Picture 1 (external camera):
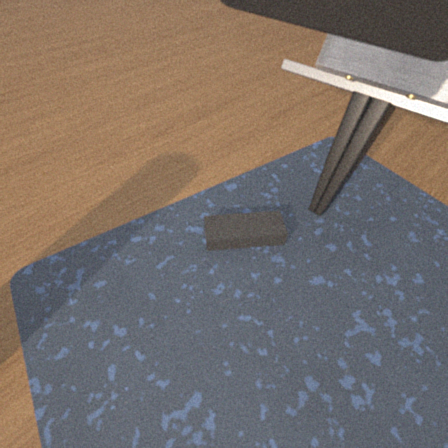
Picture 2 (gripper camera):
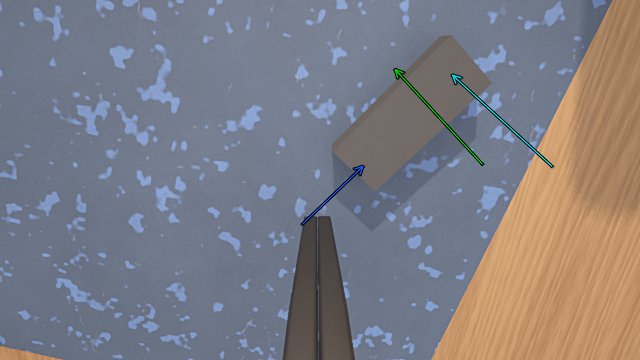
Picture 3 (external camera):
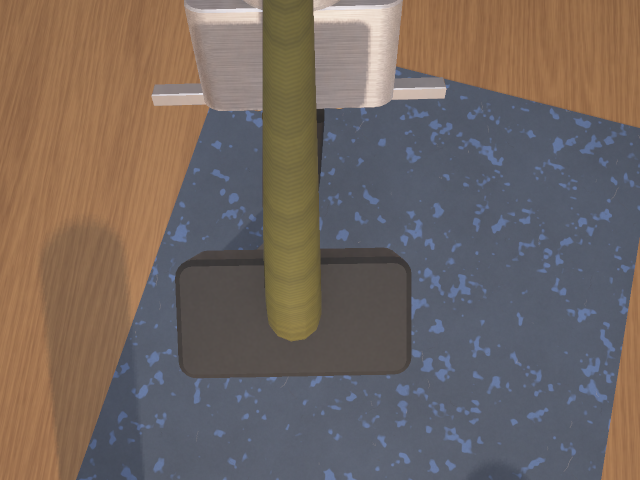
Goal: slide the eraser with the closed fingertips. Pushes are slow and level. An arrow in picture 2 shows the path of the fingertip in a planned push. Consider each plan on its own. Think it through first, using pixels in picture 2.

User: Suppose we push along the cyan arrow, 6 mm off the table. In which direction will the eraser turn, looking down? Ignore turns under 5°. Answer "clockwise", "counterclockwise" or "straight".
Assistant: Center of mass: [406, 115]
Path: [552, 166] to [452, 75]
Looking along the push, its line passes 21 mm right of the center of mass.
Pushing on the right turns it counterclockwise.
Answer: counterclockwise

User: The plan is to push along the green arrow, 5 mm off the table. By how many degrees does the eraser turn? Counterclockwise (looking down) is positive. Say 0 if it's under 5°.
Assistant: Center of mass: [406, 115]
Path: [482, 164] to [395, 69]
Looking along the push, its line passes 8 mm right of the center of mass.
Pushing on the right turns it counterclockwise.
Answer: 42
